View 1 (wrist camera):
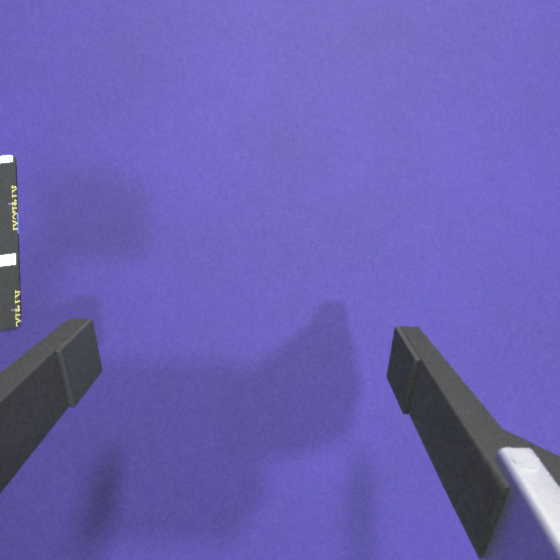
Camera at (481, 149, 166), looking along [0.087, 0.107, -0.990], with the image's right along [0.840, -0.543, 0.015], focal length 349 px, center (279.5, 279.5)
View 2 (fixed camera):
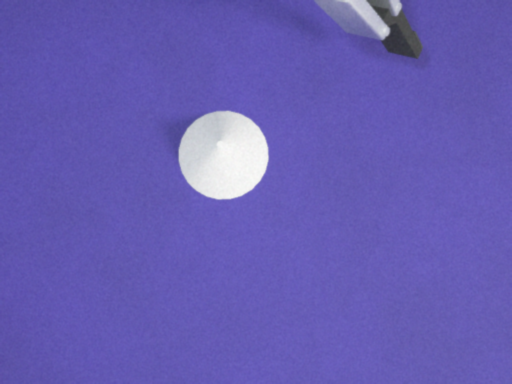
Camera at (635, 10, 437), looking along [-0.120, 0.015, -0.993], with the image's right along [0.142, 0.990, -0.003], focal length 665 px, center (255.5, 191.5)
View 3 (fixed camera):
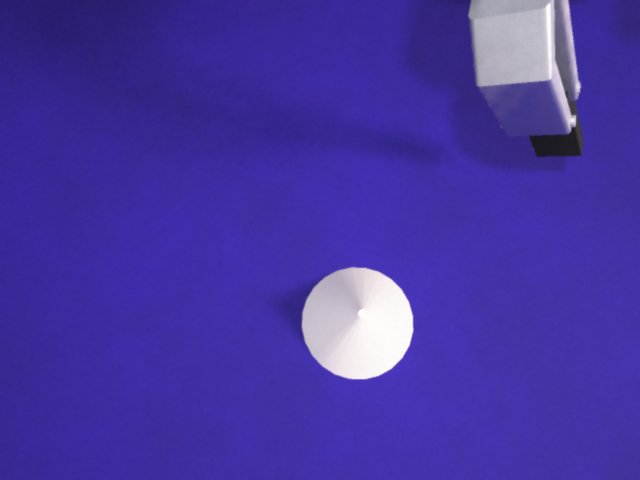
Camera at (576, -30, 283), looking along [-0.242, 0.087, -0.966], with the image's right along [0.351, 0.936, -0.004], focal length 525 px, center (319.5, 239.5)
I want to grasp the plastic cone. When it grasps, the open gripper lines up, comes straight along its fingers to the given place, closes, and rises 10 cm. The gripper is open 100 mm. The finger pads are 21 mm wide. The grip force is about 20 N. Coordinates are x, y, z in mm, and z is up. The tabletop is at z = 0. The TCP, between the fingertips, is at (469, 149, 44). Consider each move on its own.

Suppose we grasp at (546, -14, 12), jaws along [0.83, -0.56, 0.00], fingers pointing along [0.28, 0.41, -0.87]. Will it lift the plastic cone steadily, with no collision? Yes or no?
No

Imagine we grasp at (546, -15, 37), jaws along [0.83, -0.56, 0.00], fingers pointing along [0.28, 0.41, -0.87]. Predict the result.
The fingers miss it, and close on air.
